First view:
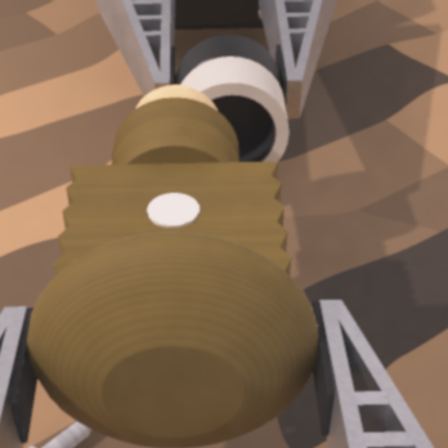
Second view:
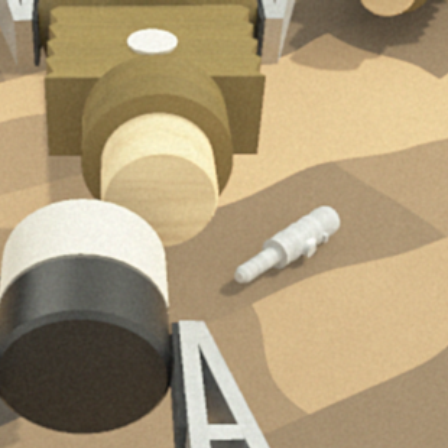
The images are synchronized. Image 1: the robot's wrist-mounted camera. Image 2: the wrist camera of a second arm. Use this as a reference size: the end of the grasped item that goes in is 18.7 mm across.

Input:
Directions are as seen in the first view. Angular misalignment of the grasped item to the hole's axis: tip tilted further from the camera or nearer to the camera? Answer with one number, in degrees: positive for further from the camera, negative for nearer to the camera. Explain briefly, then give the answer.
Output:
If it were straight, the grasped item would be seen about 30° from end-on
It's seen about 32° from end-on
Its back end leans 32 - 30 = 2° further from the camera, so its tip points nearer to the camera
Final answer: -2
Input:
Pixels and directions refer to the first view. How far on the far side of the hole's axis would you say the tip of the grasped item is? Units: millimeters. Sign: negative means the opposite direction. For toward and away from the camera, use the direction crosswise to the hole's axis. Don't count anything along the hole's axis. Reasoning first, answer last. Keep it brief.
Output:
The first view: tip at x=176, y=122, hole at x=231, y=135
The second view: tip at x=159, y=202, hole at x=84, y=265
Let g be the gap along the axis, d the offset away from the first view's camera, and s the offset to the right in the first view
s ≈ -12.0 mm
In the first view it looks -3.8 mm out along the axis: 0.51 g + 0.86 d + 0.05 s = -3.8
In the second view it looks 10.3 mm out along the axis: 0.65 g - 0.76 d - 0.02 s = 10.3
Solving: g = 6.6 mm, d = -7.6 mm
Final answer: -7.6
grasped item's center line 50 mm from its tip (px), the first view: x=174, y=280
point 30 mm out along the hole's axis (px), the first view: x=238, y=213
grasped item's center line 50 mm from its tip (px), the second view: x=149, y=57
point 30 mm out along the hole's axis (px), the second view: x=86, y=157
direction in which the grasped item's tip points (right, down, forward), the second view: [0.01, 0.68, -0.73]
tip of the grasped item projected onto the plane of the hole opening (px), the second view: x=161, y=228
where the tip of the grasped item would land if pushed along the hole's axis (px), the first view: x=176, y=107
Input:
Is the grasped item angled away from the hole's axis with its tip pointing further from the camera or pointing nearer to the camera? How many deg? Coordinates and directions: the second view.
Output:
nearer, 3°
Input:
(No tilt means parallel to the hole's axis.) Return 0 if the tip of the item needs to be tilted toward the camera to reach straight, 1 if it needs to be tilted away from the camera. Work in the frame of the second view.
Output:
1
